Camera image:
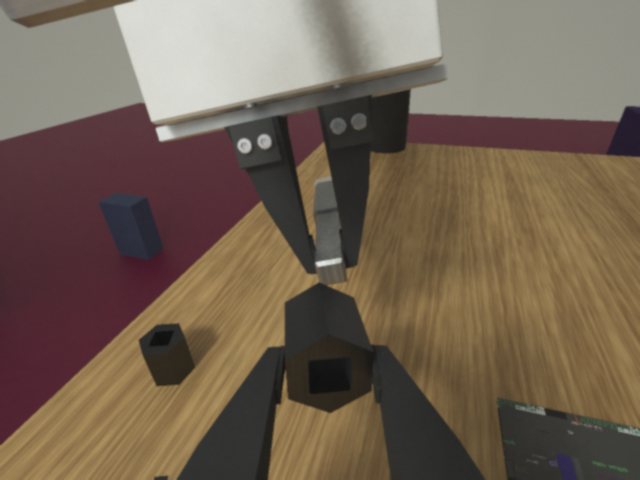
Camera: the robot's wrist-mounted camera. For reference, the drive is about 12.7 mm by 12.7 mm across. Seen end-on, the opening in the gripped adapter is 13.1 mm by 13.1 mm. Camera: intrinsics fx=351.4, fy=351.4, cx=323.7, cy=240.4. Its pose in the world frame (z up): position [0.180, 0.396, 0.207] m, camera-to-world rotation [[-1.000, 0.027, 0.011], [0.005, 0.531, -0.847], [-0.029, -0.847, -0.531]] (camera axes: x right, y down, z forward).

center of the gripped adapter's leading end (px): (319, 316)
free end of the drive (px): (331, 274)
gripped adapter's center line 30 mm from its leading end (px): (329, 371)
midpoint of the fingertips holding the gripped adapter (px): (327, 351)
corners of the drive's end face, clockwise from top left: (317, 266), (341, 261), (345, 282), (322, 286)
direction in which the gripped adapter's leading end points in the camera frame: [-0.11, -0.37, 0.92]
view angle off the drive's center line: 32 deg
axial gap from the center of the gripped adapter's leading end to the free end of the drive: 22.8 mm
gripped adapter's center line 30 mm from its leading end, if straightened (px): (319, 377)
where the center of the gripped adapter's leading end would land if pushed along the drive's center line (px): (320, 283)

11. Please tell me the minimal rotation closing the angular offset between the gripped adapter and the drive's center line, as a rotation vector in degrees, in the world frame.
[-4, 1, -6]

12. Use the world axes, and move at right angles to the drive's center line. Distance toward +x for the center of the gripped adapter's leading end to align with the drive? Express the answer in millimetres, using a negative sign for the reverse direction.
-5.0

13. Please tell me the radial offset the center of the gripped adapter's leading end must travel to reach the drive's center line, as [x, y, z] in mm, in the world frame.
[-5.0, -0.5, 4.9]

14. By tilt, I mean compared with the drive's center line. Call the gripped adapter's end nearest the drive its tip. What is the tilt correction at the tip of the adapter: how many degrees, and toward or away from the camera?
4° toward the camera

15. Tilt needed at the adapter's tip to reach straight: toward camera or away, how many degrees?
Toward, 4°

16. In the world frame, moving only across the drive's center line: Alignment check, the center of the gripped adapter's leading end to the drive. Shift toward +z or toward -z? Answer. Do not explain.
+z

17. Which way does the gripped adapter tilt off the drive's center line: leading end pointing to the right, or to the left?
left

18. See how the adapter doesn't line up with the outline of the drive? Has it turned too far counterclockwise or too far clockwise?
clockwise

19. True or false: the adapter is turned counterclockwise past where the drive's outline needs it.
False

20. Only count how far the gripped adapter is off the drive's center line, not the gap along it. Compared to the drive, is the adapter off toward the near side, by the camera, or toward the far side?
Toward the far side, 5.0 mm.

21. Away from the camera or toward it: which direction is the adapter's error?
Away from the camera.
